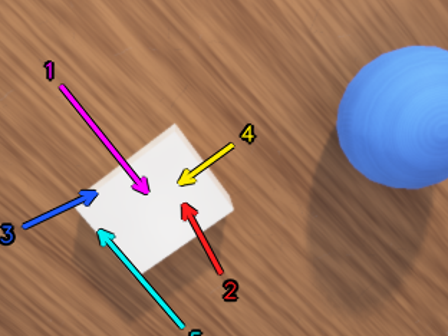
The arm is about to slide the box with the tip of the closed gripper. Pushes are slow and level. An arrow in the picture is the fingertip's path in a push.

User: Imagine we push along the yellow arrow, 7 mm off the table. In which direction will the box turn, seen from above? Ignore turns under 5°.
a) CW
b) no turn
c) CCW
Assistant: b
